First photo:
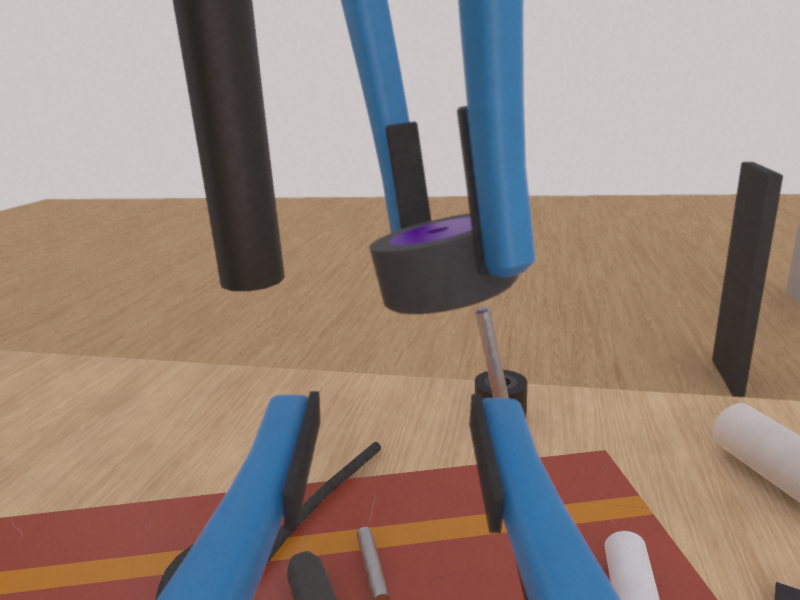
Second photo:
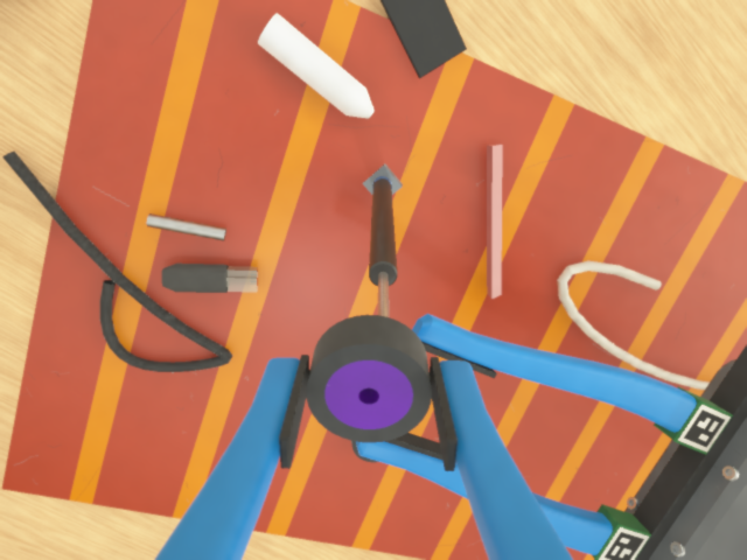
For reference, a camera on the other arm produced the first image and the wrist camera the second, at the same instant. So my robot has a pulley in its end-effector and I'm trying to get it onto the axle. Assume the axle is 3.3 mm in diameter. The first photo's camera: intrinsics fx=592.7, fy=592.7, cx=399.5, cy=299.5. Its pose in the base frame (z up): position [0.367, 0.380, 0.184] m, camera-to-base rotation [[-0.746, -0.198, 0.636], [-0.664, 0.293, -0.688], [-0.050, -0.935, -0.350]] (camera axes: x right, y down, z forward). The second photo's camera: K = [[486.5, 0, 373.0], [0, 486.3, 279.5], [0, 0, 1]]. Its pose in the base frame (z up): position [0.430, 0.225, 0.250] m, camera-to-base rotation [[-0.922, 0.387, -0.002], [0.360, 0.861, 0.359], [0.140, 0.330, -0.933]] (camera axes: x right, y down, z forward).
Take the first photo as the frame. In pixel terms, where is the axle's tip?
[482, 308]

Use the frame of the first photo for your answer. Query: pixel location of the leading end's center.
[450, 290]

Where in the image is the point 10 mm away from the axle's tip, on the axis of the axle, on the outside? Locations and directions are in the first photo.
[472, 263]

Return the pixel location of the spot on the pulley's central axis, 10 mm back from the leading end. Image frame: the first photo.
[440, 244]

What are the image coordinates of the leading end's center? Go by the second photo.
[370, 361]

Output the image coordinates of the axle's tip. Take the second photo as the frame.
[383, 336]

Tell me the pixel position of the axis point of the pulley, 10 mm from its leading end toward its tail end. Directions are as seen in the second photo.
[369, 387]

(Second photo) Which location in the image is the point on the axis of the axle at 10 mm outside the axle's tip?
[383, 359]

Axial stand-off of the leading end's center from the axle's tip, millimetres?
5.1 mm

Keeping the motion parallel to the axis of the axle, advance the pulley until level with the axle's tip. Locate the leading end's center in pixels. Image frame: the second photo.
[370, 350]

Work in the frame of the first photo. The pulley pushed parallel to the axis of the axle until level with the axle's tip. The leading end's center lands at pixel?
[456, 313]

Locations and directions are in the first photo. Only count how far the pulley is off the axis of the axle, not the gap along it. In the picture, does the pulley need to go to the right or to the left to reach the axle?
It needs to go to the right.

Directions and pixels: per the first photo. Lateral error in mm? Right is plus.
-5.6 mm

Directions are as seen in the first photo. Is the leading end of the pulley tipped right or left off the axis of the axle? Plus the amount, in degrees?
0.0°

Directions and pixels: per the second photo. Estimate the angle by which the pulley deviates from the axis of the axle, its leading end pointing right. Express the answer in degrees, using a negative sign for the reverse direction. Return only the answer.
0.0
